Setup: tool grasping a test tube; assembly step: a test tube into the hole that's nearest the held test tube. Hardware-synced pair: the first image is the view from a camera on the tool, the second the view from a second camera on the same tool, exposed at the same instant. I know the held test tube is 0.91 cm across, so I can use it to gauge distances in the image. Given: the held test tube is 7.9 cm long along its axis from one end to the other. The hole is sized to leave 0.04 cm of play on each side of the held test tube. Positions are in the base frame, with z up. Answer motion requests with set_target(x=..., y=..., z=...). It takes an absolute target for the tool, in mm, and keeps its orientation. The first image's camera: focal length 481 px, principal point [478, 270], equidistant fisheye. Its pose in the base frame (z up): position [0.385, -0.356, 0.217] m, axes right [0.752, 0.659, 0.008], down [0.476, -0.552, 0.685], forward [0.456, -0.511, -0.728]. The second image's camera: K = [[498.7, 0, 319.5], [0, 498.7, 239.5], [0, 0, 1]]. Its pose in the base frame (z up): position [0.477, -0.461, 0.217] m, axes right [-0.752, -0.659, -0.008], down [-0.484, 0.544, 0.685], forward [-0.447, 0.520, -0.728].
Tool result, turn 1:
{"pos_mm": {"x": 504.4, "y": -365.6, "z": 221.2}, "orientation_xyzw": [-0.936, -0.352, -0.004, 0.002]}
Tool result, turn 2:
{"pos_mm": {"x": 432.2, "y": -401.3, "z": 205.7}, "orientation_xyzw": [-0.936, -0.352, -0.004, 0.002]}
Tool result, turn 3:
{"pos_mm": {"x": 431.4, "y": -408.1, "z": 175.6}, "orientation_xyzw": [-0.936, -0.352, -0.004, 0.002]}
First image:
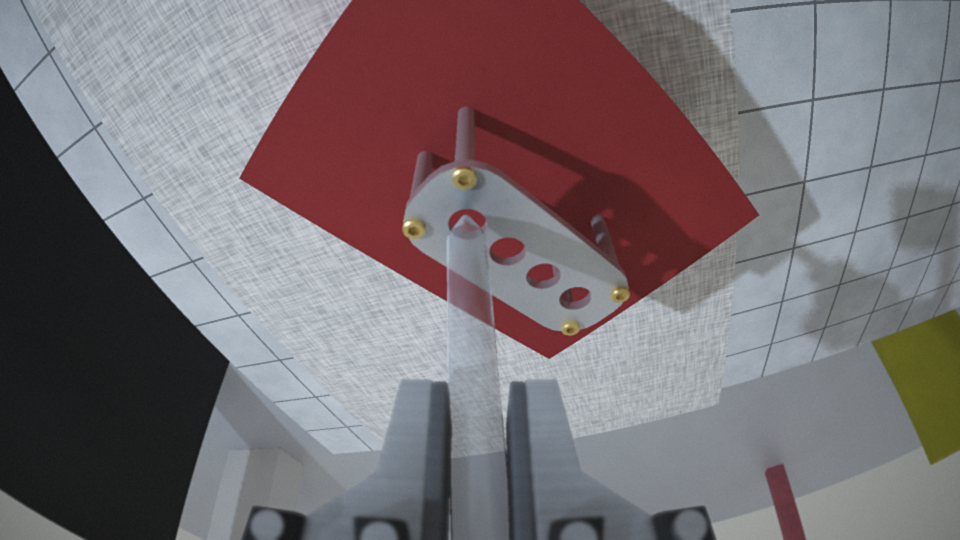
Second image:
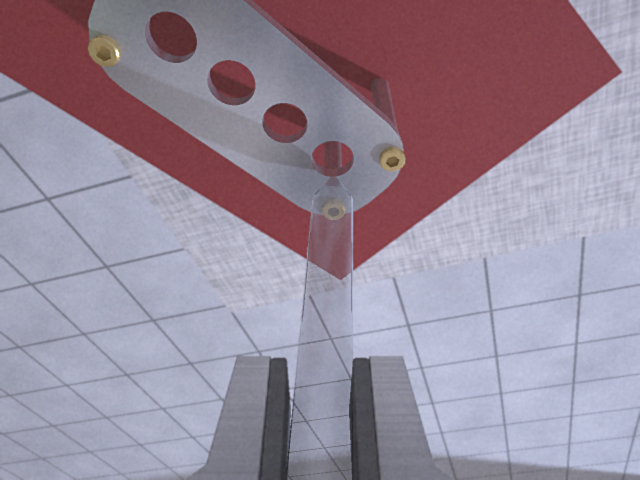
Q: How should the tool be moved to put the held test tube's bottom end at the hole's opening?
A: set_target(x=434.3, y=-410.9, z=172.9)
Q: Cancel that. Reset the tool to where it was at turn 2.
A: set_target(x=432.2, y=-401.3, z=205.7)
